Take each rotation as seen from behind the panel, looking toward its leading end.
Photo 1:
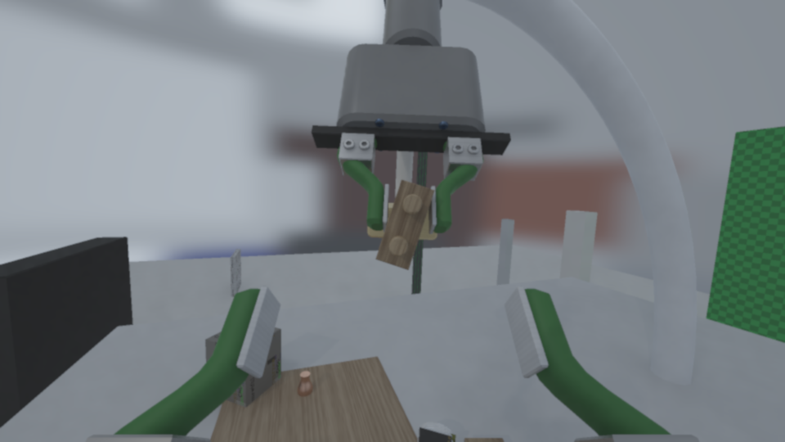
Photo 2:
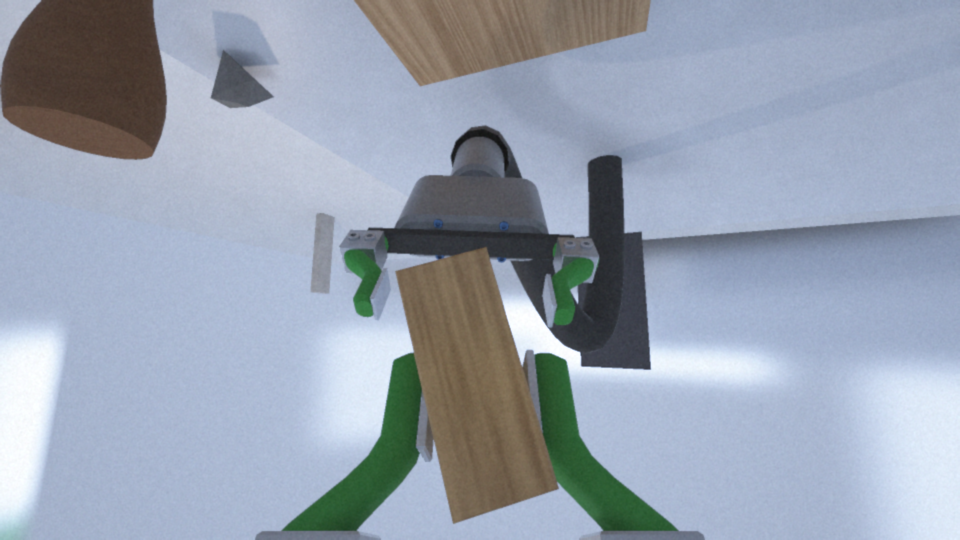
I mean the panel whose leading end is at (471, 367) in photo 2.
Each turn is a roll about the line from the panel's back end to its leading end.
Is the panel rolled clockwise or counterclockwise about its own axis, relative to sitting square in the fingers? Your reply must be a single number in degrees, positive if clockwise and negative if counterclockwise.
-16
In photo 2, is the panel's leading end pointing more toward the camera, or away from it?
Away
